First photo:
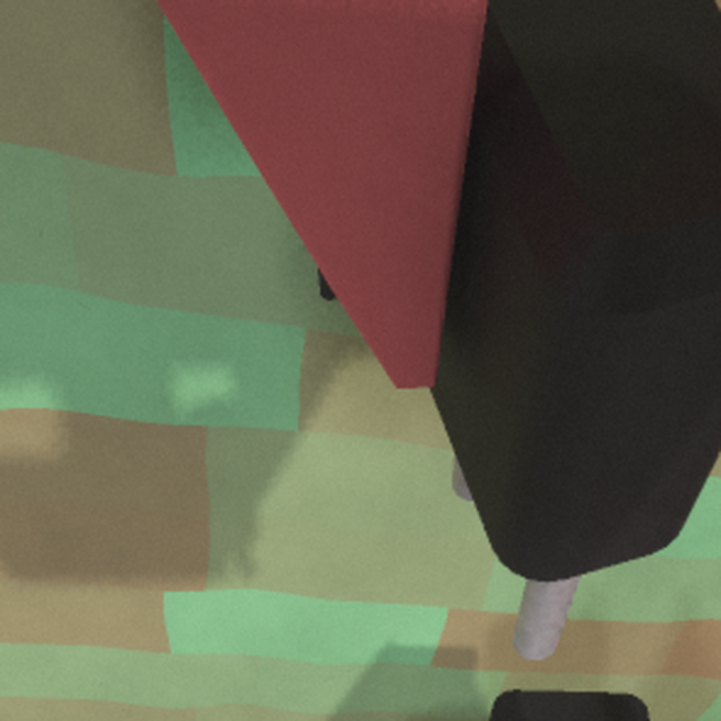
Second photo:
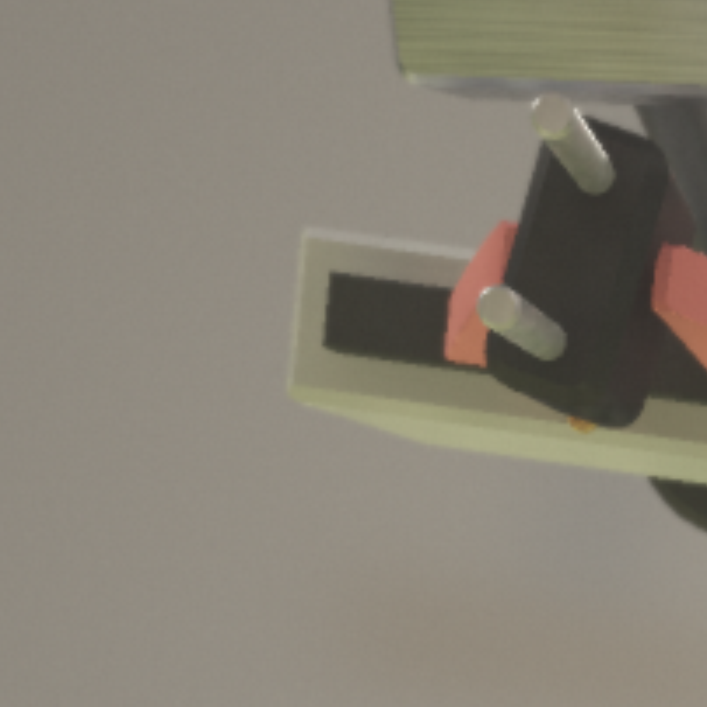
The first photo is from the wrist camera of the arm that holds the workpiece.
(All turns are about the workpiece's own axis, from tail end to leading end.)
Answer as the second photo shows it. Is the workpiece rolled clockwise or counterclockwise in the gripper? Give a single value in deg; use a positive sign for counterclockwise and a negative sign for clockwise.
-10
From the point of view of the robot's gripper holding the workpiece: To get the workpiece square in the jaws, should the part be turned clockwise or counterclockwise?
clockwise
